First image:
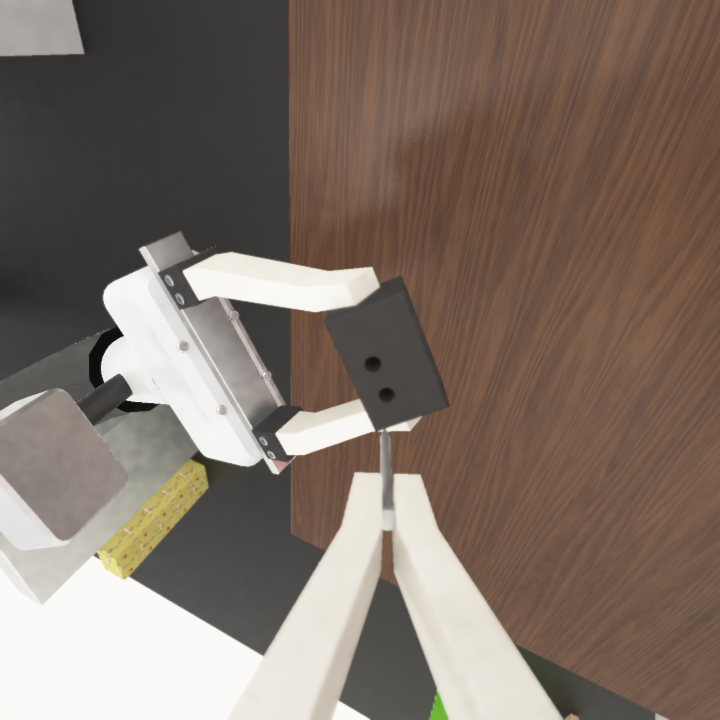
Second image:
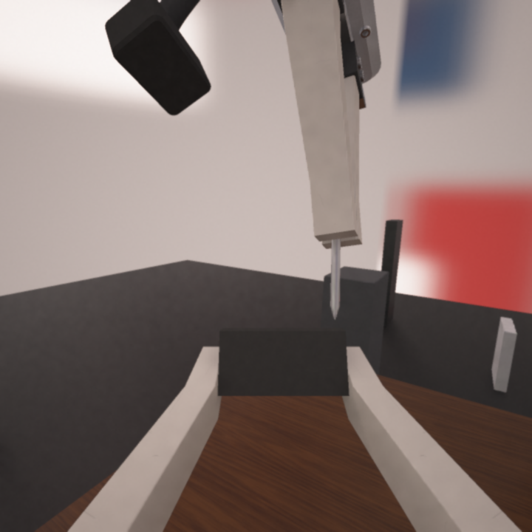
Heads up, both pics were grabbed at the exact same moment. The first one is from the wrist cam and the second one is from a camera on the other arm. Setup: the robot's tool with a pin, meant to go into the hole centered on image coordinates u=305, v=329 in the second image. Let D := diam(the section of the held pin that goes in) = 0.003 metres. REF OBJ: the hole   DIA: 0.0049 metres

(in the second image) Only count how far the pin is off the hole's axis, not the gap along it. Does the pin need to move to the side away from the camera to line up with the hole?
Yes
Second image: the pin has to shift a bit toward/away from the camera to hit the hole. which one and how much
away, 2.7 mm
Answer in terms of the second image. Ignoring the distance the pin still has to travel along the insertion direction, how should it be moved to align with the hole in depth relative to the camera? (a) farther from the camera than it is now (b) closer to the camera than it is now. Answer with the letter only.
a
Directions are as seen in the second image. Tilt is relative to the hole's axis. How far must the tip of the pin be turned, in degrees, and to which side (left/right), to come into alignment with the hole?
4 degrees, right
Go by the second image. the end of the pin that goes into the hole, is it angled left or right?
left
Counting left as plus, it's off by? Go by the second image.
-9.5 mm
